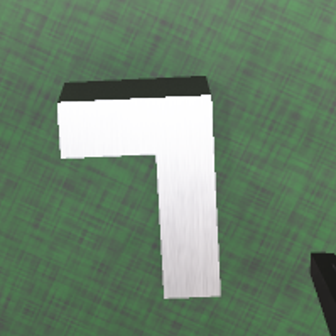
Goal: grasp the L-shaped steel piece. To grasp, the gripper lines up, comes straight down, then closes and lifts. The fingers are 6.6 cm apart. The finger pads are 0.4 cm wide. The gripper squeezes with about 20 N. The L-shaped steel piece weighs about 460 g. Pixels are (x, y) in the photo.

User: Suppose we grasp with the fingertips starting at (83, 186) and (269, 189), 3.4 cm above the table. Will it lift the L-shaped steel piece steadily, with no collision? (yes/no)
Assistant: no
